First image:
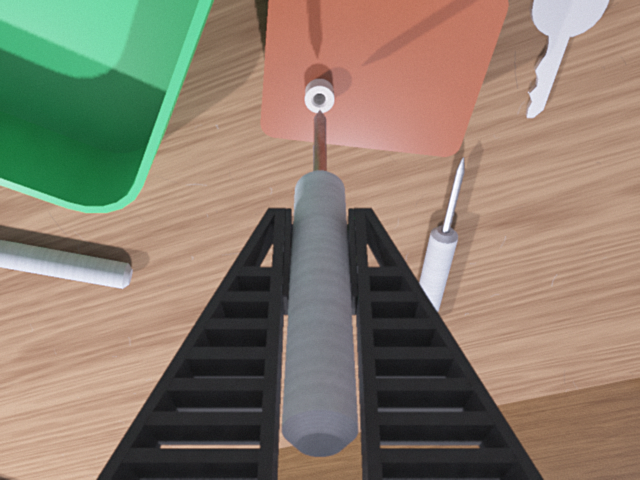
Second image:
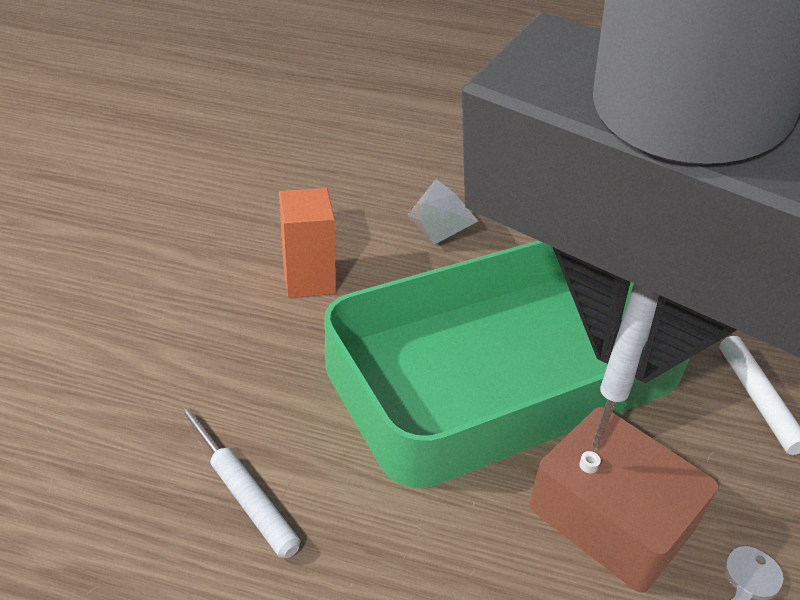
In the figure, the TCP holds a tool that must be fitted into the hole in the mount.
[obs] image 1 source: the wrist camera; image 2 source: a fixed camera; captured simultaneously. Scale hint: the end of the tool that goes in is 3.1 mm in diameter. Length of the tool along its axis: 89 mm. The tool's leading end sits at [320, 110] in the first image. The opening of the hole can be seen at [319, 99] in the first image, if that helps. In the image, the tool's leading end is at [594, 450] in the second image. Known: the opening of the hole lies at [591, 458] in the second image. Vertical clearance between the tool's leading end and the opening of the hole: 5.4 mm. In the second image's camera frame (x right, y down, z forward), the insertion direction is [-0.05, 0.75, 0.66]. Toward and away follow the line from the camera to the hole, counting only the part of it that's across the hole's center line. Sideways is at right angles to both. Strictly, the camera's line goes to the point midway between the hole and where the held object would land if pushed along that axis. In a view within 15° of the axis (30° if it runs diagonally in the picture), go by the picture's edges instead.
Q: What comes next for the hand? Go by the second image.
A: It's lined up and straight, so slide it straight in.
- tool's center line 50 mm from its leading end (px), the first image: [320, 243]
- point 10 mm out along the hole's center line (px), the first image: [319, 119]
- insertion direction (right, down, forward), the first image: [0.00, -0.66, 0.75]
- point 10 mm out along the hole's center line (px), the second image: [596, 442]
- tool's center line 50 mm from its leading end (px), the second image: [625, 359]
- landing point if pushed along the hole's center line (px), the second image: [591, 459]
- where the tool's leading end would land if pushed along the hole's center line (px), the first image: [320, 99]
